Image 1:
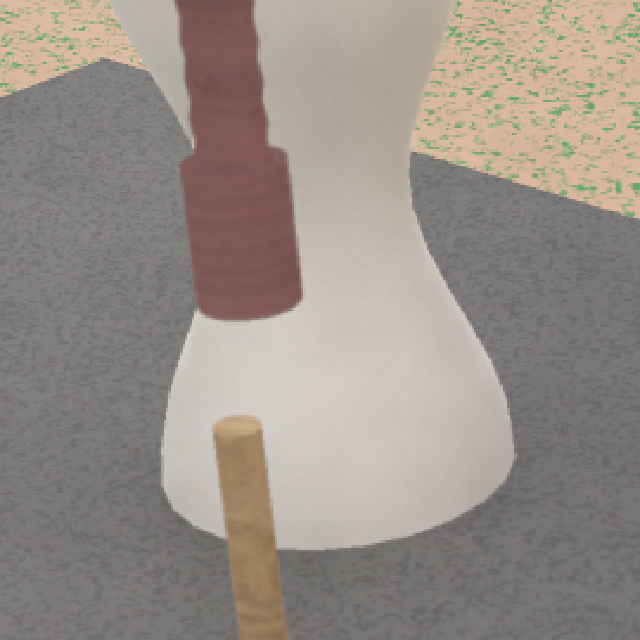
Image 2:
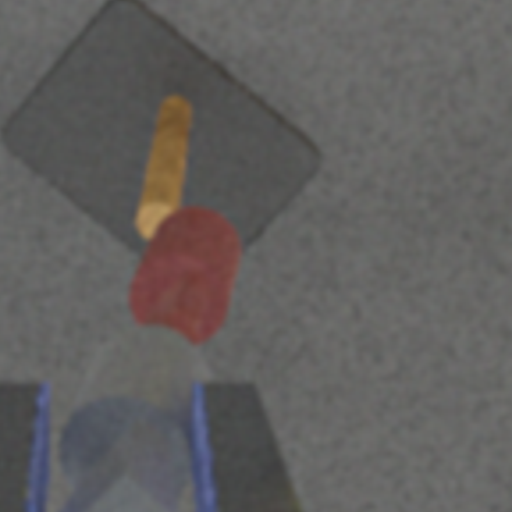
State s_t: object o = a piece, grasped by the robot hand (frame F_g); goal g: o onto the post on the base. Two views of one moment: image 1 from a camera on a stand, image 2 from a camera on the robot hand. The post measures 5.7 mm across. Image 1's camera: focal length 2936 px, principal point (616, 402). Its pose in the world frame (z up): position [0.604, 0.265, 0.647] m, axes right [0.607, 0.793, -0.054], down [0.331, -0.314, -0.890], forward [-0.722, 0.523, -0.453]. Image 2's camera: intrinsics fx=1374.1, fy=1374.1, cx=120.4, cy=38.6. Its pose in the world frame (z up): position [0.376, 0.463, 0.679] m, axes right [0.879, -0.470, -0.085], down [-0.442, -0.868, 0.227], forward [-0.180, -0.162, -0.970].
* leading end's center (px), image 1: (250, 303)
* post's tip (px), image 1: (237, 425)
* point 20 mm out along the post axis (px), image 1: (217, 267)
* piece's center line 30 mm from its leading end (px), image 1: (218, 40)
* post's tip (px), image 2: (157, 221)
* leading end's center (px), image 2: (195, 248)
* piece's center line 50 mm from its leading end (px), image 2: (128, 444)
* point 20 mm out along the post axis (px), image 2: (148, 277)
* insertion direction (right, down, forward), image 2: [0.08, -0.23, 0.97]
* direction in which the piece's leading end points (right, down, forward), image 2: [0.18, -0.22, 0.96]
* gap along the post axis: 17.8 mm
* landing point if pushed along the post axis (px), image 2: (199, 201)
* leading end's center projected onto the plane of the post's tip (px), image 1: (268, 446)
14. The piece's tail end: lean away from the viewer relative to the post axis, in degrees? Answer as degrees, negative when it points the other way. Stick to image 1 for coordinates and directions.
+5.4
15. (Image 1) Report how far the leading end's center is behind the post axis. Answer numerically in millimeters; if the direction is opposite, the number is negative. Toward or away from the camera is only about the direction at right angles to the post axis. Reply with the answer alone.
-6.0
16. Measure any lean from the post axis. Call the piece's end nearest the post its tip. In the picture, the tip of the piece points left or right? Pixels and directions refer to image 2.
right
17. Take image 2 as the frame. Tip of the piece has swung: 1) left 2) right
2
